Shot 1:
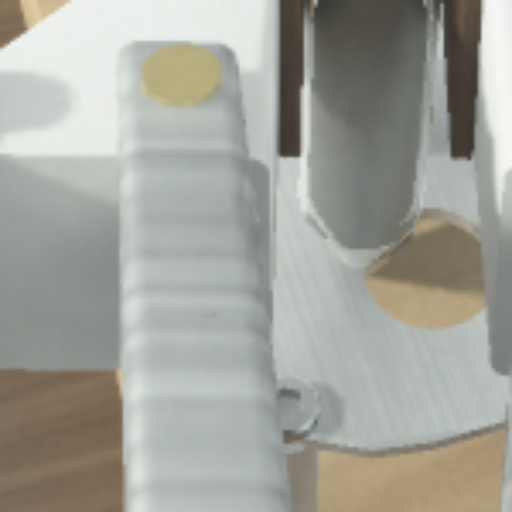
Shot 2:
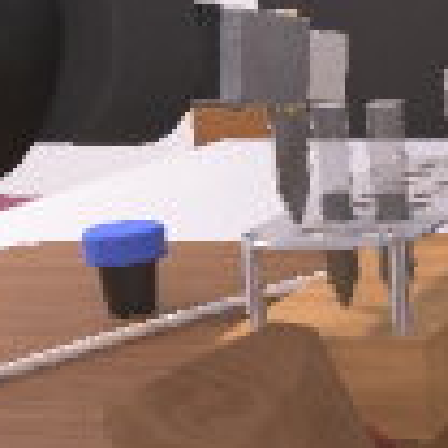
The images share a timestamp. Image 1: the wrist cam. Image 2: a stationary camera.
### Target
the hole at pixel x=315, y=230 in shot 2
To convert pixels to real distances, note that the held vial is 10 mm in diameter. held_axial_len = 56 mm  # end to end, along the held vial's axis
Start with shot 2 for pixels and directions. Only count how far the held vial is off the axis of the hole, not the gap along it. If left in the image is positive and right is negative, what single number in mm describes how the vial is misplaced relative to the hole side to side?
+4.6 mm
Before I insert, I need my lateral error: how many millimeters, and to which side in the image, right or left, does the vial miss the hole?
4.6 mm, left
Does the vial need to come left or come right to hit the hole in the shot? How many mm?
Right, 4.6 mm
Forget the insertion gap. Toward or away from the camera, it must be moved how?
Toward the camera
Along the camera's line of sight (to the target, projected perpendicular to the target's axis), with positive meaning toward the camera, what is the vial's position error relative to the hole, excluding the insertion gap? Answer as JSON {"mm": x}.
{"mm": -4.1}
